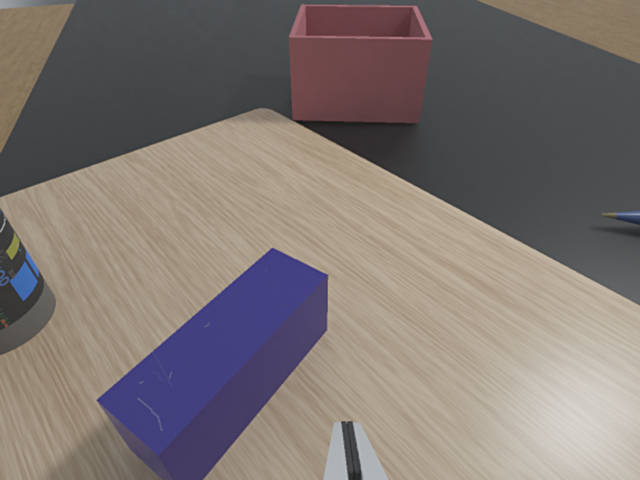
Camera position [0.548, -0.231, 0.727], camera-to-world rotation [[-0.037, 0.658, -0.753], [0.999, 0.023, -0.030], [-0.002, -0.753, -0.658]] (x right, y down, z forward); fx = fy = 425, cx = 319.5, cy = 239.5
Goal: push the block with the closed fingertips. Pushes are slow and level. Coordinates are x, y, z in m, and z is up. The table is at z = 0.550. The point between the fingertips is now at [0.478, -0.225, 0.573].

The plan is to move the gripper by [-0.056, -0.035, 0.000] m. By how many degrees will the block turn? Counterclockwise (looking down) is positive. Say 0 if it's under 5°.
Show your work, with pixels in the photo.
The push goes from [346, 433] to [269, 311].
In the photo, it goes mostly up.
The center of mass is at [234, 358]. Projected to the push's height, it's at [233, 354].
The push's line passes right of the center of mass.
Pushing up, right of the center of mass, turns it counterclockwise.
Answer: 26
